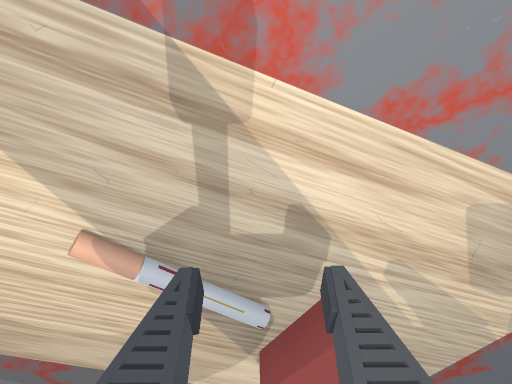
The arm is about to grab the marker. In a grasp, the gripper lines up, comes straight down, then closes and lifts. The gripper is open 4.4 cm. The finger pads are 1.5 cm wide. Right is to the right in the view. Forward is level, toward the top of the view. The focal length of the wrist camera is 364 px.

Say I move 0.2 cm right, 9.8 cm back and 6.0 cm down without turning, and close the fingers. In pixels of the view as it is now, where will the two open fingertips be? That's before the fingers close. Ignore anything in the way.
(230, 287) and (295, 286)

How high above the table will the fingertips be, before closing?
0.6 cm

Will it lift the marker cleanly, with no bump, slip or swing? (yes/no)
no
